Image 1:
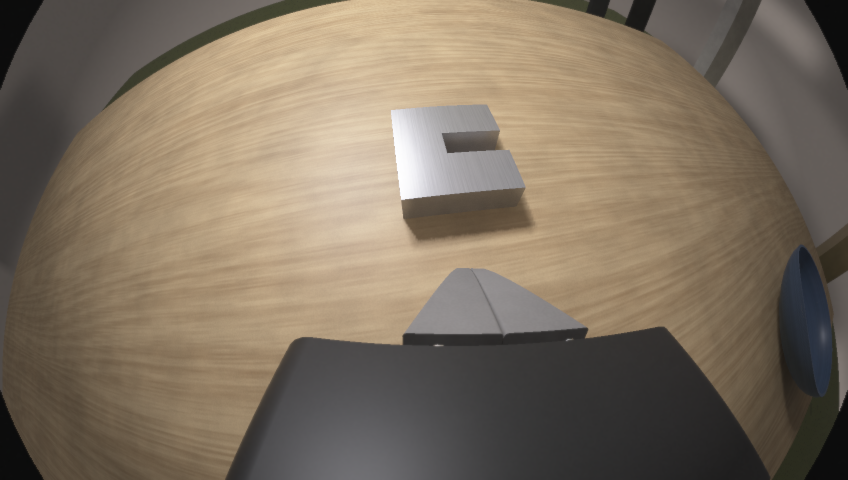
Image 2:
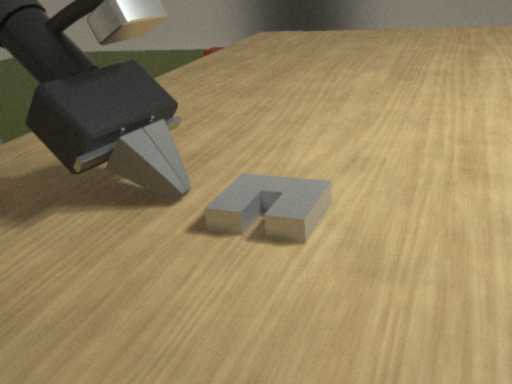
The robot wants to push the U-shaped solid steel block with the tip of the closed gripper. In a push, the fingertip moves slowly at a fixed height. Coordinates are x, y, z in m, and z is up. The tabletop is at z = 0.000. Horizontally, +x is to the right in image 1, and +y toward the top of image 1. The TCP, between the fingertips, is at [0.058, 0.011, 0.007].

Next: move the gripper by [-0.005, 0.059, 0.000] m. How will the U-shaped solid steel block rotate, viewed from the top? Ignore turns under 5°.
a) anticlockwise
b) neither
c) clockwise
b

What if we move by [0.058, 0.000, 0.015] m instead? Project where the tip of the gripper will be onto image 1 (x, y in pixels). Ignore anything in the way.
[590, 262]

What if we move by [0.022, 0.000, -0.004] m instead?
[511, 279]

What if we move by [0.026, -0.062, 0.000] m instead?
[530, 404]
